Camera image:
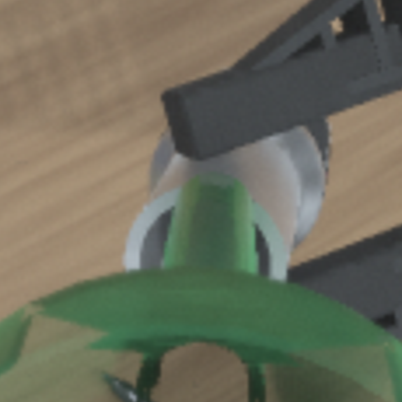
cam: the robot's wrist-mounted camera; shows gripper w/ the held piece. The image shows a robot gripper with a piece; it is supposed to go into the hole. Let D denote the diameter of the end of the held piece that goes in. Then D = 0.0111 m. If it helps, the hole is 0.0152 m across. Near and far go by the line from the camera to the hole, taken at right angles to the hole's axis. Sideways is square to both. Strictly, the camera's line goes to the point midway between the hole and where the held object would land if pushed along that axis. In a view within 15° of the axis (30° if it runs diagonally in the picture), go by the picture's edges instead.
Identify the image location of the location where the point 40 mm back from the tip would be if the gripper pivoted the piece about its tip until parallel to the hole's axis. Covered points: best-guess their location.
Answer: (170, 310)

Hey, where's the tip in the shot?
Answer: (213, 209)

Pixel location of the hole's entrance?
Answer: (205, 263)

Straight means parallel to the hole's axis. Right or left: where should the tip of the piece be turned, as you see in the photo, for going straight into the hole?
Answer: right

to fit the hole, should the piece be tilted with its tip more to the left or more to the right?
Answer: right

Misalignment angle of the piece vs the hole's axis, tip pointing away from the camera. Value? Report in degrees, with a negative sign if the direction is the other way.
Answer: -3

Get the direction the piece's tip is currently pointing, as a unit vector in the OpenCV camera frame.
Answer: [-0.01, -0.19, 0.98]

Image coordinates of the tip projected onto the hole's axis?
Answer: (204, 264)

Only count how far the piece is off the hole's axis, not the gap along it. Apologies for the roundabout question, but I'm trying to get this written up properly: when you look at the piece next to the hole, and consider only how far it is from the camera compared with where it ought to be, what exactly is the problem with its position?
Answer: It's too close to the camera

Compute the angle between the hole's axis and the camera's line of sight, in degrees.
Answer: 16°

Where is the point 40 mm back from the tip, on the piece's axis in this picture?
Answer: (203, 349)

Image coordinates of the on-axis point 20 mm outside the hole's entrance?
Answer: (185, 313)

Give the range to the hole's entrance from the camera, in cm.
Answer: 18.8 cm

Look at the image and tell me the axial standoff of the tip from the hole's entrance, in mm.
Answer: 1 mm

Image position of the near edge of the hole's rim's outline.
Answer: (229, 204)

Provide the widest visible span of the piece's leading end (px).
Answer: 78 px

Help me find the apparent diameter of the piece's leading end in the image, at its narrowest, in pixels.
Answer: 73 px
